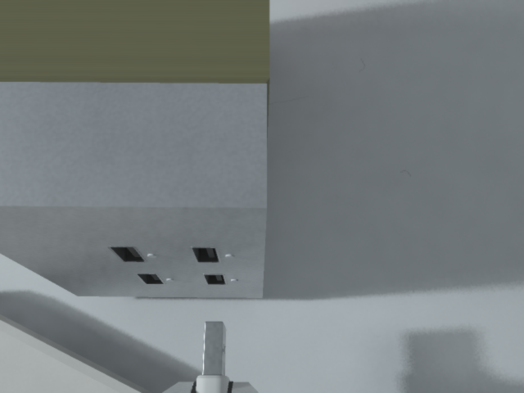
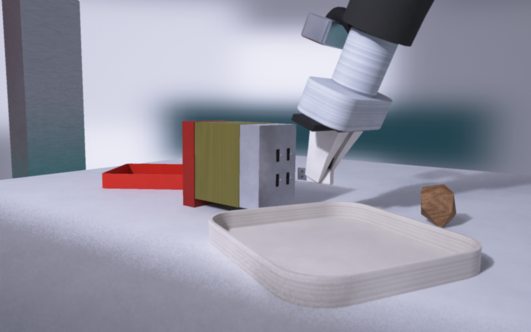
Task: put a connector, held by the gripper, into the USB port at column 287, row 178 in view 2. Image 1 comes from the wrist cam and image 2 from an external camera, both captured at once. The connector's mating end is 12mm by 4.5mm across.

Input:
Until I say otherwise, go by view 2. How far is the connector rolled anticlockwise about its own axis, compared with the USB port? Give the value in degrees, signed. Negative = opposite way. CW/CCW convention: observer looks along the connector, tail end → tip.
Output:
0
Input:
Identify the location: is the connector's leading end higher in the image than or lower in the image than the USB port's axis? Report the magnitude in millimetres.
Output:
higher, 7 mm
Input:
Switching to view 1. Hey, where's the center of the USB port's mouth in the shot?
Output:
(215, 279)
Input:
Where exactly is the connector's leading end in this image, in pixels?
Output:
(215, 324)
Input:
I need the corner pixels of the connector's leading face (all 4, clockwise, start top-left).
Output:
(204, 321), (223, 321), (226, 328), (208, 328)
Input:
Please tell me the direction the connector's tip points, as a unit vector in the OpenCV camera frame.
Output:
[0.00, -0.92, 0.39]
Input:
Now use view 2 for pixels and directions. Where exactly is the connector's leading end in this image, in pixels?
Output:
(298, 173)
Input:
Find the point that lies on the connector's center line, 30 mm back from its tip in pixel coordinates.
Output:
(324, 176)
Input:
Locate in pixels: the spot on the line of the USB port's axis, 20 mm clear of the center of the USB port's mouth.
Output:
(303, 180)
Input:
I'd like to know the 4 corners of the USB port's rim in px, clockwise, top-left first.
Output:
(286, 172), (289, 172), (289, 184), (286, 184)
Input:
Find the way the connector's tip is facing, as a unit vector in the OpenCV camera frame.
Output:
[-0.78, -0.09, 0.62]
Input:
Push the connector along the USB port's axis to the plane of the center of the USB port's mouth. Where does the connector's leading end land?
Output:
(288, 171)
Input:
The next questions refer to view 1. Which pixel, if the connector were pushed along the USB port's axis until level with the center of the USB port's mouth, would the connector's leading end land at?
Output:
(217, 274)
